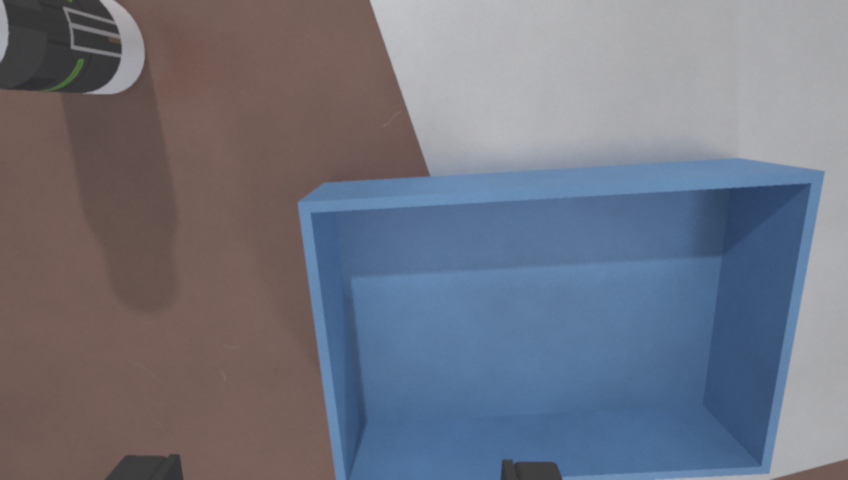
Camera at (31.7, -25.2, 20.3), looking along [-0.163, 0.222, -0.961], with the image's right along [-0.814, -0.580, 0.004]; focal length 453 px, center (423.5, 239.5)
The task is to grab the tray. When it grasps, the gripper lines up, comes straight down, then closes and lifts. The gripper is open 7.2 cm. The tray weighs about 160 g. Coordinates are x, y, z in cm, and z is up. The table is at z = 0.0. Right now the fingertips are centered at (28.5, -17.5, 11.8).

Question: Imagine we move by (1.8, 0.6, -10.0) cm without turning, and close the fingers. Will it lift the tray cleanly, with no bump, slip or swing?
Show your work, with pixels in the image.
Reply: Open fingertips: (256, 287) and (421, 290)
Their height above the table: 1.8 cm
Way in: clear.
The fingers overlap it by 2.7 cm from their tips.
Width at the pads: 0.4 cm
Once gripped, the pads press on it head-on.
Weight: about 160 g
Center of mass: (536, 317), 9.3 cm horizontally from the middle of where it's gripped
The pads can hold that.
Answer: Yes.

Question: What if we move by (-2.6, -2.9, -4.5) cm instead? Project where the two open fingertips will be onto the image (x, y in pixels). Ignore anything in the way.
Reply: (372, 343) and (597, 347)
